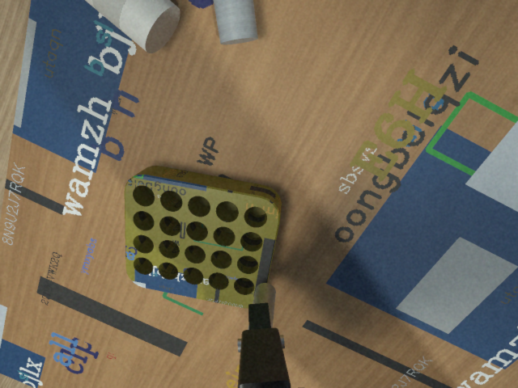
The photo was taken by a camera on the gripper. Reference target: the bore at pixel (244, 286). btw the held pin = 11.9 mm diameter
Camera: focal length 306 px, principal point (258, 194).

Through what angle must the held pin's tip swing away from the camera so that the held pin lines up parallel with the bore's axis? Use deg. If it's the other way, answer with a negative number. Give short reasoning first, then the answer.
Tip at (265, 290)
10 mm back along its center line: (264, 302)
If it were straight, that would be at (264, 302)
The difference has a component of 0.0 px away from the camera
At about 1.44 px/mm, that's 0.0 / 1.44 = 0.0 mm
Its rear end leans asin(0.0 / 10) = 0° that way
Answer: 0
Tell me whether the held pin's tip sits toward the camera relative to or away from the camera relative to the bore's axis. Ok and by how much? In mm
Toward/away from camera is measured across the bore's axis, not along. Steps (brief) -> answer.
Tip at (265, 290), bore at (244, 286)
Gap along the axis ≈ 2.0 mm
Pushed straight in, it lands at (266, 287)
Its miss has a component of 3.1 px toward the camera
Scale that way ≈ 1.37 px/mm
Offset = 3.1 / 1.37 = 2.3 mm
Answer: Toward, 2.3 mm
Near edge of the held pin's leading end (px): (267, 283)
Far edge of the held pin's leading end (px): (264, 296)
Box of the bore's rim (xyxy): [233, 277, 254, 294]
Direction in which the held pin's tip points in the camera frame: [0.11, -0.37, 0.92]
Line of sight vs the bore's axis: 40 degrees
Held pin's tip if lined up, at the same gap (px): (243, 288)
